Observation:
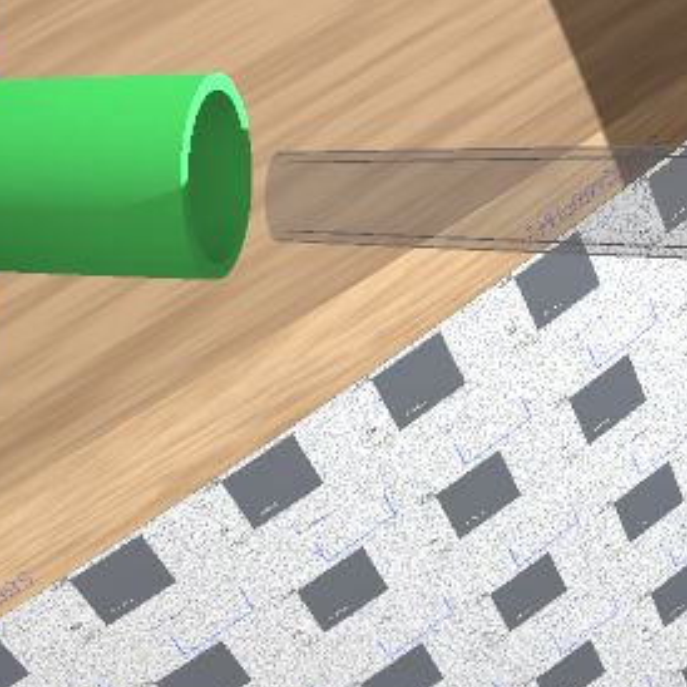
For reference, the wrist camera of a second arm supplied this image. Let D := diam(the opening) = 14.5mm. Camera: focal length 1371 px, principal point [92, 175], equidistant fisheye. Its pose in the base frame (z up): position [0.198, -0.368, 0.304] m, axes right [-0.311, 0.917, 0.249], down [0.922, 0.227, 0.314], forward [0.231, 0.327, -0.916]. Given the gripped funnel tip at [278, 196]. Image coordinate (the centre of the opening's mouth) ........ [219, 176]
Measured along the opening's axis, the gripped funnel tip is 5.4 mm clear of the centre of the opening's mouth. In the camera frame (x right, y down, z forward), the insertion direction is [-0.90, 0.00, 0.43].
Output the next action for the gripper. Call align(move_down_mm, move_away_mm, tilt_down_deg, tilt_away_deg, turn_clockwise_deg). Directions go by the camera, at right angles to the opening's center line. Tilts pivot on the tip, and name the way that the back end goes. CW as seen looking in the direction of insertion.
align(-1.6, 0.6, 0, 0, 0)
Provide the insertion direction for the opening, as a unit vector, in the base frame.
[0.38, -0.69, -0.62]
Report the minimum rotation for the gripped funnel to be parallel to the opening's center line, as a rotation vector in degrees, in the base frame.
[0, 0, 0]
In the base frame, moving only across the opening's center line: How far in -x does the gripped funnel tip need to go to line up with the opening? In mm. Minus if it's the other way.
1.4
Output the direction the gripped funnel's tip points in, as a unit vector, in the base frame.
[0.37, -0.69, -0.62]
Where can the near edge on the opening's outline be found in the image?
[187, 175]
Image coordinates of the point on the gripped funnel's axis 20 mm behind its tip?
[524, 200]
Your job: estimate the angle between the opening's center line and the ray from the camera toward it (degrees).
70
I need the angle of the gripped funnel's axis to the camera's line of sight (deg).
72
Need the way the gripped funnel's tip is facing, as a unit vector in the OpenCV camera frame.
[-0.90, -0.01, 0.43]
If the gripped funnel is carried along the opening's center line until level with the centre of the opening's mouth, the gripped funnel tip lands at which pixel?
[216, 196]
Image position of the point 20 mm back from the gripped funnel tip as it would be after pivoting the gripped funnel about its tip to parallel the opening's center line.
[524, 198]
